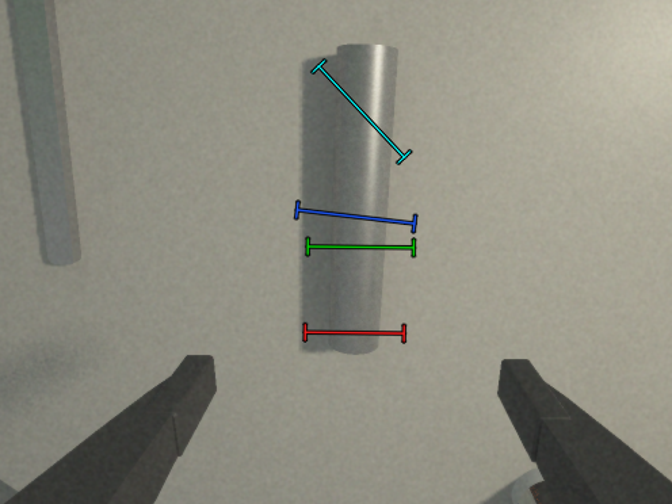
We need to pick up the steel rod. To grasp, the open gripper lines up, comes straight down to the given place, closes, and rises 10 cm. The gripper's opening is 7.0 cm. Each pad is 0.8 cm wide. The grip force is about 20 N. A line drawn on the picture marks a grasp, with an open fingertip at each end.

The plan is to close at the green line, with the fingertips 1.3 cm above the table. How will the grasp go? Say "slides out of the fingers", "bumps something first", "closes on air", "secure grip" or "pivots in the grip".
pivots in the grip
